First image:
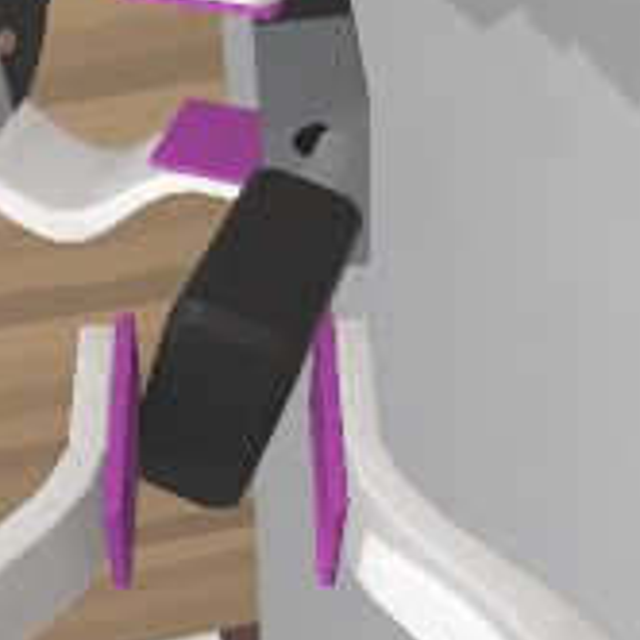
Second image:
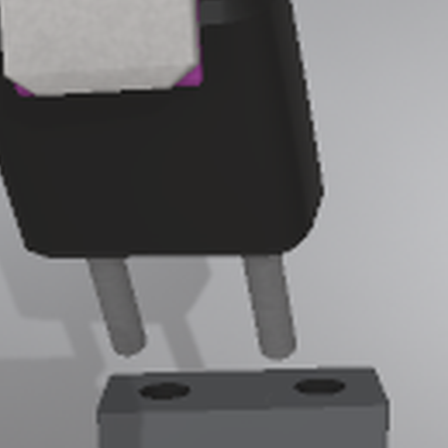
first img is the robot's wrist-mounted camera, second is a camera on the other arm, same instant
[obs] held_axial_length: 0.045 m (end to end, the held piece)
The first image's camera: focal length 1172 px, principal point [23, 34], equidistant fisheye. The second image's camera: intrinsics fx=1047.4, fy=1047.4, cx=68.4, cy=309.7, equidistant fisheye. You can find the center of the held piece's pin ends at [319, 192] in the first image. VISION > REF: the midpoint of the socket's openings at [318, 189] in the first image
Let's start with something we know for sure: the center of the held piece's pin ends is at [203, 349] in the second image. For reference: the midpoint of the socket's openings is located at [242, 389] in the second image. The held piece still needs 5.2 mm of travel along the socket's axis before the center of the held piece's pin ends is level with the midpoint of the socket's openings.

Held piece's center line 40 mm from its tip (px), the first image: [218, 392]
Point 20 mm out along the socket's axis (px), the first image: [328, 294]
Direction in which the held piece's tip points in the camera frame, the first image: [0.47, -0.47, 0.75]
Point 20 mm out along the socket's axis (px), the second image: [237, 226]
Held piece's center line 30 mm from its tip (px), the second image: [149, 125]
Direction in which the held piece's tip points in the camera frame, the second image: [0.26, 0.81, 0.53]
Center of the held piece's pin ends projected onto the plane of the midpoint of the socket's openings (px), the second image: [204, 390]
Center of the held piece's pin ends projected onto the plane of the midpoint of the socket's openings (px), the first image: [316, 166]
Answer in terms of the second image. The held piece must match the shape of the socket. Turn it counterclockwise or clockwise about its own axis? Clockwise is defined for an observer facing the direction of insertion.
Counterclockwise
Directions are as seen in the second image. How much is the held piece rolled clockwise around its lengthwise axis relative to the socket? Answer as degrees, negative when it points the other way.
17
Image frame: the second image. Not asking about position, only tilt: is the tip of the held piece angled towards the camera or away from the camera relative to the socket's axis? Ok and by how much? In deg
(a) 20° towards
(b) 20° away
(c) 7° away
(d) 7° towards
b
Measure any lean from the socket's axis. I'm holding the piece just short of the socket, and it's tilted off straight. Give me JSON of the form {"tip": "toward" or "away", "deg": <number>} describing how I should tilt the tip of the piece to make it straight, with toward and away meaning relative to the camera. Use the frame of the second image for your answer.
{"tip": "toward", "deg": 20}
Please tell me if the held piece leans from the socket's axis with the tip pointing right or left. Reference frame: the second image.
Right
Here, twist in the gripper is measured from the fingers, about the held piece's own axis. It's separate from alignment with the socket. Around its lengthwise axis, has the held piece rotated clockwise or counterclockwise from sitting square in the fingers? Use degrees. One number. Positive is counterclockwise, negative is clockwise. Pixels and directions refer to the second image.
-14
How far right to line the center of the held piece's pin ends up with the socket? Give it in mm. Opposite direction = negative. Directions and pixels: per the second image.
4.6
